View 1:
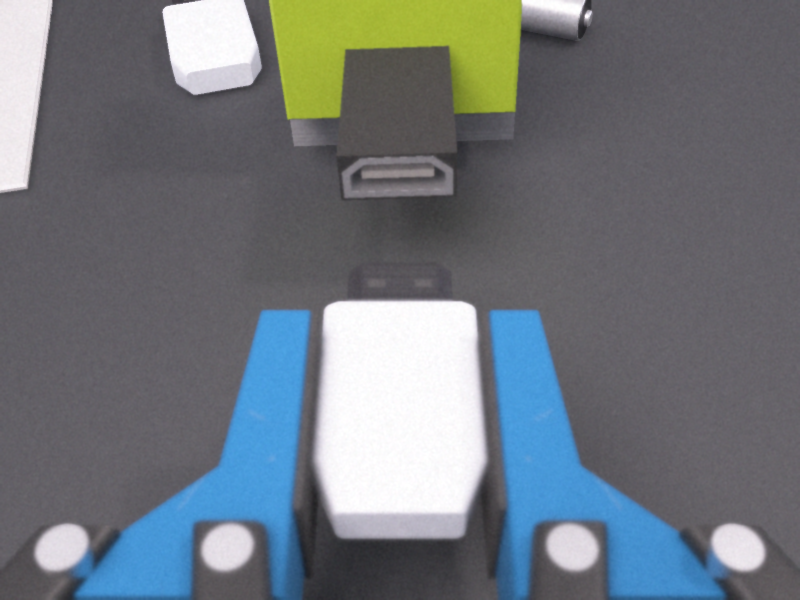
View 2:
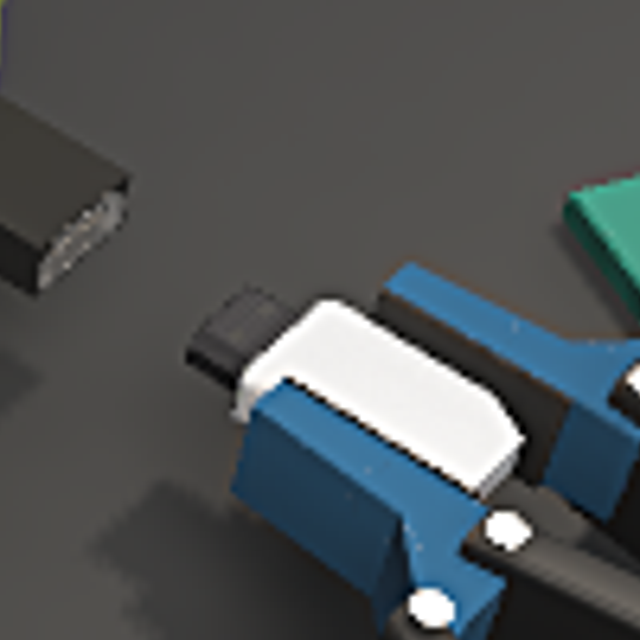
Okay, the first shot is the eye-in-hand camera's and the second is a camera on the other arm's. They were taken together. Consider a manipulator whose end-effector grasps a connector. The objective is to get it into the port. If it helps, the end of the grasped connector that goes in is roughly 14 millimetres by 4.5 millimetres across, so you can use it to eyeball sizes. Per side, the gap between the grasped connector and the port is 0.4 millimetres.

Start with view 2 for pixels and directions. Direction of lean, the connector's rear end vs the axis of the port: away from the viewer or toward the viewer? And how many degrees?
0°
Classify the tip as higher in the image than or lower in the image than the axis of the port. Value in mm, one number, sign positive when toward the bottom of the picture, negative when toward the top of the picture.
-0.3
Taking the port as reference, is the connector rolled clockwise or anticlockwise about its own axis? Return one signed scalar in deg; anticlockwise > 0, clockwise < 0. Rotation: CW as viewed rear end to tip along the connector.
-2
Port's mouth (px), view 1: (397, 177)
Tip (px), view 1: (399, 272)
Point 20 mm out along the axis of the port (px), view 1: (397, 267)
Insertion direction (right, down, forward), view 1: [0.00, -0.72, 0.69]
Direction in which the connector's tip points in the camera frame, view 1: [0.00, -0.72, 0.69]
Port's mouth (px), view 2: (82, 236)
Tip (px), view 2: (220, 318)
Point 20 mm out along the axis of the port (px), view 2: (211, 315)
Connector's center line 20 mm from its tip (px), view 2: (356, 402)
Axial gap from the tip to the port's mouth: 21.0 mm
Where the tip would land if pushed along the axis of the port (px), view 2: (84, 234)
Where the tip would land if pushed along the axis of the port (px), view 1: (399, 177)
